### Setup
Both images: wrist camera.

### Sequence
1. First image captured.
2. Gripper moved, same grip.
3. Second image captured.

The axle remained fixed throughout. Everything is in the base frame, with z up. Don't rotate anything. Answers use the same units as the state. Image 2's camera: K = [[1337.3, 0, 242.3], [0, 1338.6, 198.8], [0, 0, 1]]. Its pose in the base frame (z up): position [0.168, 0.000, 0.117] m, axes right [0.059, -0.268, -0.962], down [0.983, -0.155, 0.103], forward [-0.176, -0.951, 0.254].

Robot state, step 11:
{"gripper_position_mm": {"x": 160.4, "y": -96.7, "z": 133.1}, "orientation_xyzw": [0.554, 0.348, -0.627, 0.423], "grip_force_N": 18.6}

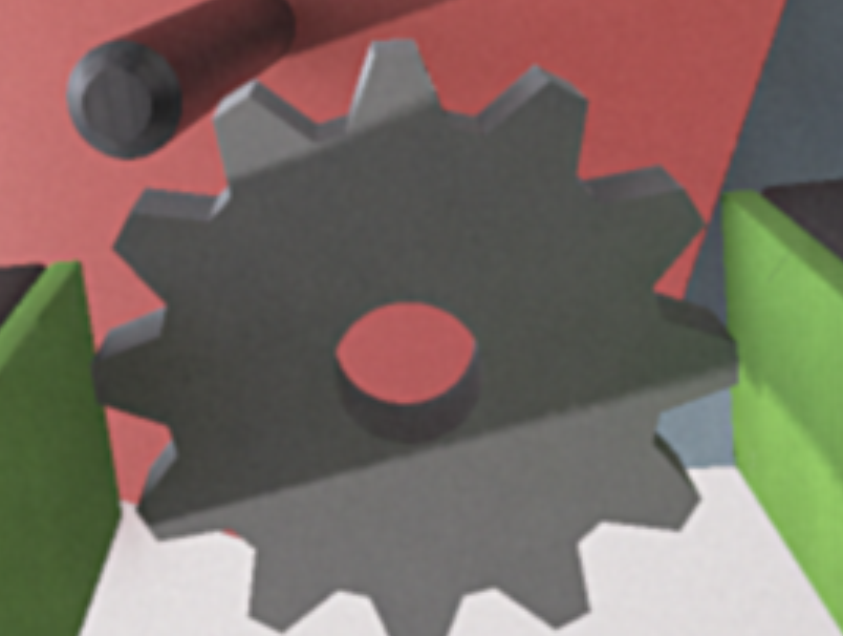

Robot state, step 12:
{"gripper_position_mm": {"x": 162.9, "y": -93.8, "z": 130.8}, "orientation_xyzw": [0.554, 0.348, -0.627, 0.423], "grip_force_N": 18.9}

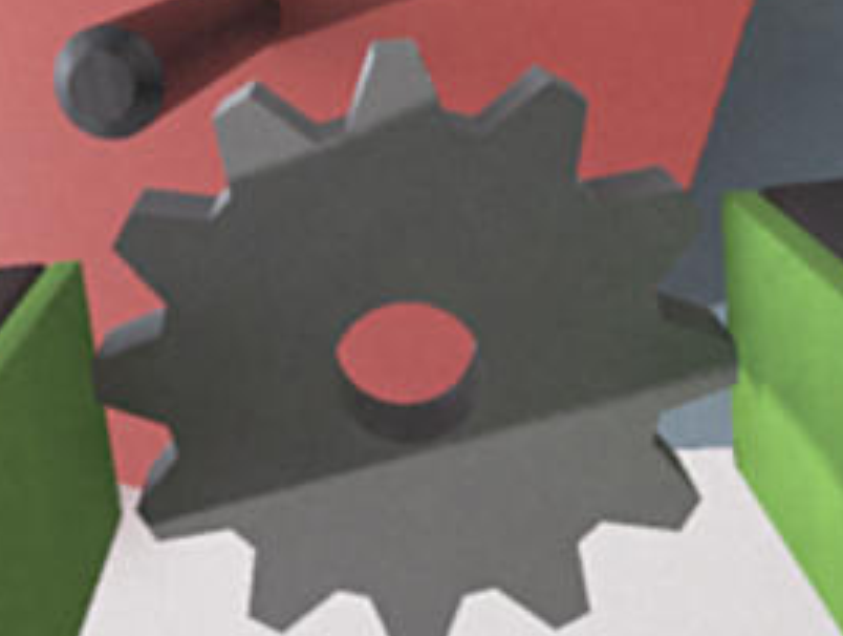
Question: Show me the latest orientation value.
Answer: [0.554, 0.348, -0.627, 0.423]
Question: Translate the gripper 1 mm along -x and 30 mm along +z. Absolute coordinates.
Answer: {"x": 161.9, "y": -93.8, "z": 160.8}
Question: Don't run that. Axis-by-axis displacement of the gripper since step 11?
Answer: {"x": 2.5, "y": 2.9, "z": -2.3}
